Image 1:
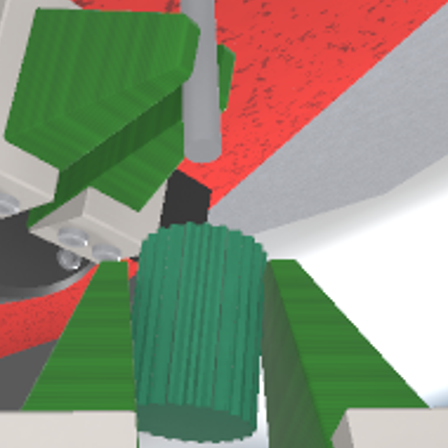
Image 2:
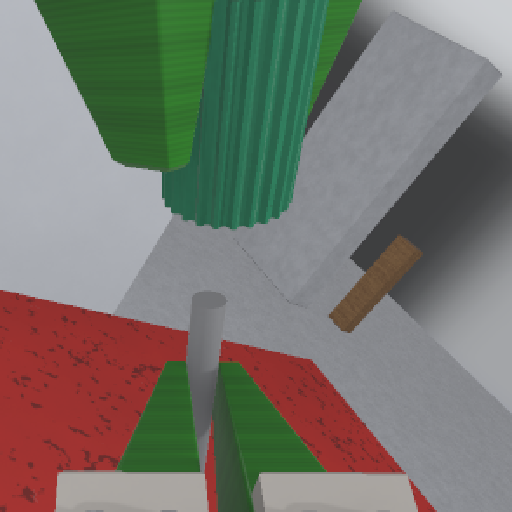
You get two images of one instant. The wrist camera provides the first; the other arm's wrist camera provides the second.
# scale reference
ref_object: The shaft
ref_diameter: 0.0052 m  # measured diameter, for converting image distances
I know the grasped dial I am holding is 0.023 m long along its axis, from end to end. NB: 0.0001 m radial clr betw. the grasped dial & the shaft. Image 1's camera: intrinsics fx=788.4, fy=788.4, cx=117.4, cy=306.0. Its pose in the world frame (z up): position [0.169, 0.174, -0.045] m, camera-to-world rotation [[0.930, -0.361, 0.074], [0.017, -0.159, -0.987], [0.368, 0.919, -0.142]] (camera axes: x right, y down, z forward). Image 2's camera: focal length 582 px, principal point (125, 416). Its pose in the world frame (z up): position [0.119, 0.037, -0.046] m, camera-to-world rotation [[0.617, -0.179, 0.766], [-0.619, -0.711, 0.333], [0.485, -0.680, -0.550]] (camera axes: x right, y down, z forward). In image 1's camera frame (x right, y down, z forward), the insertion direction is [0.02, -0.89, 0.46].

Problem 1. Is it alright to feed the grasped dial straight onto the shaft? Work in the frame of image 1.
Not yet. Swing the grasped dial's tail end 6.8 degrees right and 3.1 degrees towards the camera, pivoting on its leading end. Shift the grasped dial 1 mm towards the camera. Then slide it straight on.
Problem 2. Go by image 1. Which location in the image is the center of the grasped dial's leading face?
(203, 254)
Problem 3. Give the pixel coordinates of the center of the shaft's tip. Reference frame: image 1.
(202, 151)
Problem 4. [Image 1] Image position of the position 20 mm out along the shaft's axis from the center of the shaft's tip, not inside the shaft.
(207, 277)
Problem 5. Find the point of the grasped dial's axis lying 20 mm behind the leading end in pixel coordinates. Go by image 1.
(188, 401)
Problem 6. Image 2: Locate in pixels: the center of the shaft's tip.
(209, 299)
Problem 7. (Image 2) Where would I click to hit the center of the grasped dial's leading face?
(226, 195)
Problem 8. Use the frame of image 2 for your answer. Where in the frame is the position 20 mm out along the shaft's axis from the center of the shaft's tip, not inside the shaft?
(224, 158)
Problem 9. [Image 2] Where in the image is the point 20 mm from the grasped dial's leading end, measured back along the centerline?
(243, 11)
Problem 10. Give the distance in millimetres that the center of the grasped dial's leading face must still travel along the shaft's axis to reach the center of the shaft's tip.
16 mm
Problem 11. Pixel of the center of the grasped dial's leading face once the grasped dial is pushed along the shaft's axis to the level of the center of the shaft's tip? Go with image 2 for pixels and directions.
(213, 303)
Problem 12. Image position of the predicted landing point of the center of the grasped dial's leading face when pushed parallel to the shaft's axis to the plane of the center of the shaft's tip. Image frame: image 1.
(199, 157)
